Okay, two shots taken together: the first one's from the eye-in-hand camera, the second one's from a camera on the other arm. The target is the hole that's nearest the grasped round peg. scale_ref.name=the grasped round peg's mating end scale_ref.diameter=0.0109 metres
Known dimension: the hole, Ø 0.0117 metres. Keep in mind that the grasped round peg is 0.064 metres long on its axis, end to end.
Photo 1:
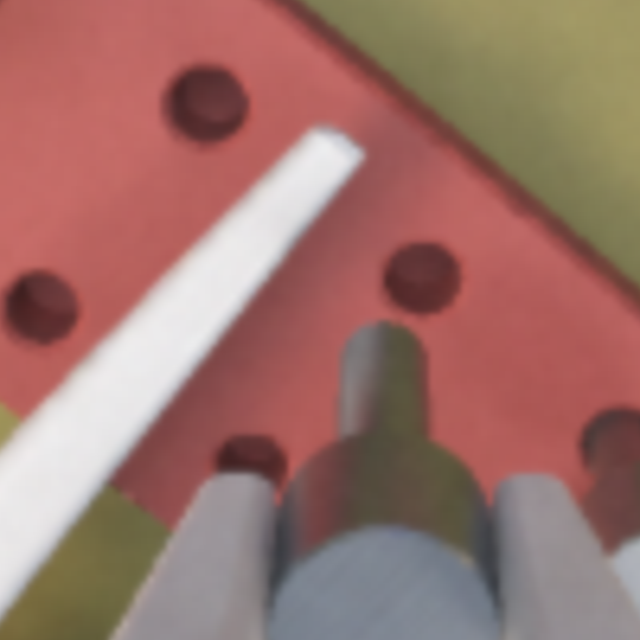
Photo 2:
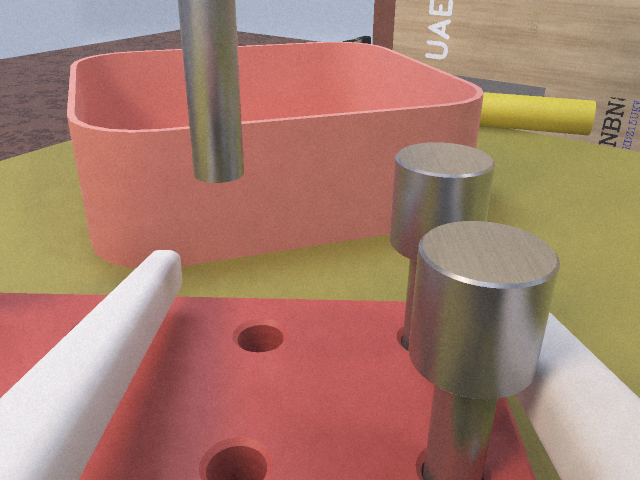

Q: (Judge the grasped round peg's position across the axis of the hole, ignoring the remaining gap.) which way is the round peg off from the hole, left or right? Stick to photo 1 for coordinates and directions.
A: left

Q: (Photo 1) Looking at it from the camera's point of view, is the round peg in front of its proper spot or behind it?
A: front

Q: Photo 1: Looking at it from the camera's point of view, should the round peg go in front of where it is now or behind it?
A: behind

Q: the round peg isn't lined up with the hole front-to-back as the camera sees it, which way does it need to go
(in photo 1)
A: back, away from the camera
